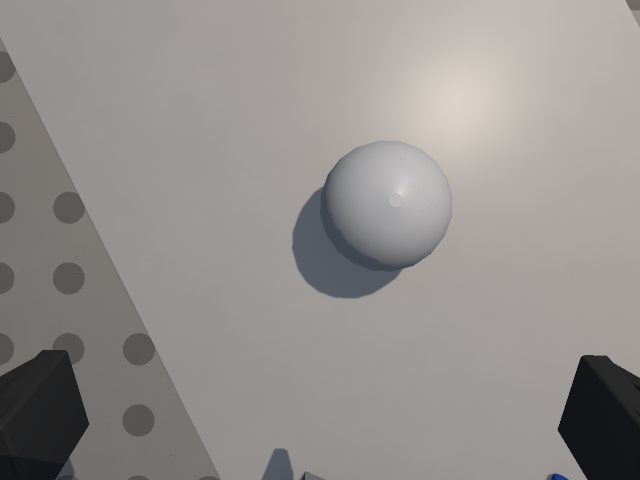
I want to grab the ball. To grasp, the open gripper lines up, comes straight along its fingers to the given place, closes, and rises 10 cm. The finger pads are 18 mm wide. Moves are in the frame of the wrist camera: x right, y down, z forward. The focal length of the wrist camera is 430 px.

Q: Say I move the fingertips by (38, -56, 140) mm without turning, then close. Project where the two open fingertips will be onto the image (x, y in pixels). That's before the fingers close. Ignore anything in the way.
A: (296, 193) and (486, 194)

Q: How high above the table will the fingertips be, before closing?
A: 42 mm

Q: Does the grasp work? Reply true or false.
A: true
